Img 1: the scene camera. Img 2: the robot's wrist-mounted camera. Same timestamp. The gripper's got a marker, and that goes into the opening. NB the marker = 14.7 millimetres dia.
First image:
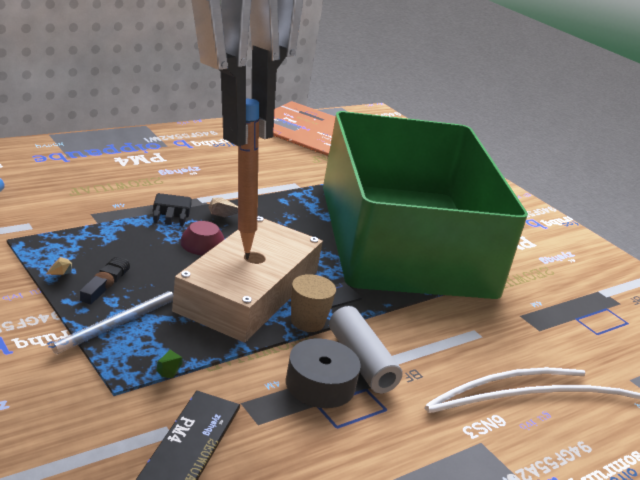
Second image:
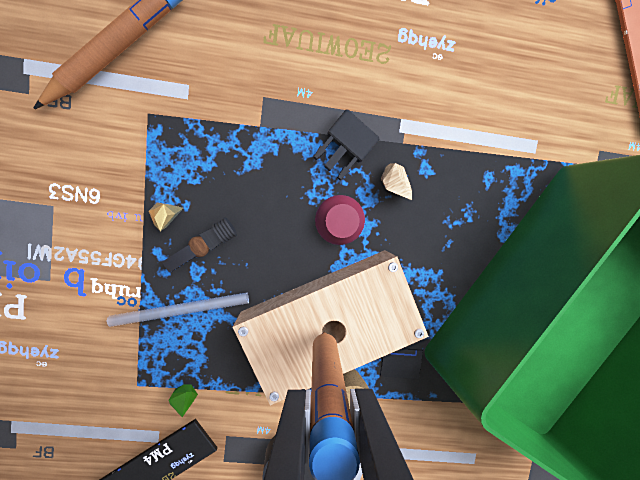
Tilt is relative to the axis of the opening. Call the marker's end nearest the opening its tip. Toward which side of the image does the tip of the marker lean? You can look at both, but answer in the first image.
Right

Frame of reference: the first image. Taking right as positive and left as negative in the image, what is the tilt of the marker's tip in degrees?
6.4°

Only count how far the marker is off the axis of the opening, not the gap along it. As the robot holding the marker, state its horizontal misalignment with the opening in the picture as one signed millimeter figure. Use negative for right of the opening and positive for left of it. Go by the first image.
+5 mm

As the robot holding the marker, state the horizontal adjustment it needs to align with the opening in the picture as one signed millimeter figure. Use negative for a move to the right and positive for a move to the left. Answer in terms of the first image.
-5 mm

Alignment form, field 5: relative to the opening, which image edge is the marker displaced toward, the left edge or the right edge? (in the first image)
Left edge

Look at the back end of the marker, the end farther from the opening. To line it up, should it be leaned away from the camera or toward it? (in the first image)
Toward it

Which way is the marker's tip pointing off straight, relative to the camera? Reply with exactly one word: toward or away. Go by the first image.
toward

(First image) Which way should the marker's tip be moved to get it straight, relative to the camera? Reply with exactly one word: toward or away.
away

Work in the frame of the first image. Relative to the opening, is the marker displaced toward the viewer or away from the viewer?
Toward the viewer
